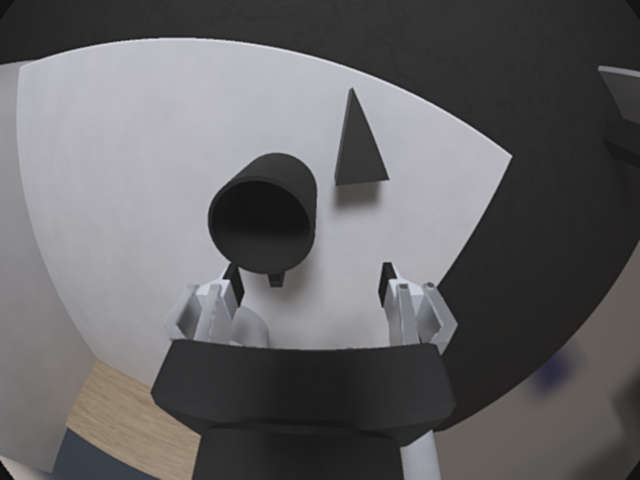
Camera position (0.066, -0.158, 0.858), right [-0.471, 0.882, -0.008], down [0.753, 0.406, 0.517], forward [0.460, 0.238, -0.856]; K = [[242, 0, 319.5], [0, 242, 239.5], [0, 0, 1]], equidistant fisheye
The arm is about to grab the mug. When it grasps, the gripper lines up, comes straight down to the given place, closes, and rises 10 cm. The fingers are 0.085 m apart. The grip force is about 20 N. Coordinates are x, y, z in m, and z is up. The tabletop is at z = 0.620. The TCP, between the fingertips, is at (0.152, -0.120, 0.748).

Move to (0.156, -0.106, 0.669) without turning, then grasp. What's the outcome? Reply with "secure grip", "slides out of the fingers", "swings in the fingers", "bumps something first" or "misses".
secure grip

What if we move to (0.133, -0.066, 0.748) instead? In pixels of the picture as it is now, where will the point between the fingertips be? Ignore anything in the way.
(398, 288)

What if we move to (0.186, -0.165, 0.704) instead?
(242, 249)
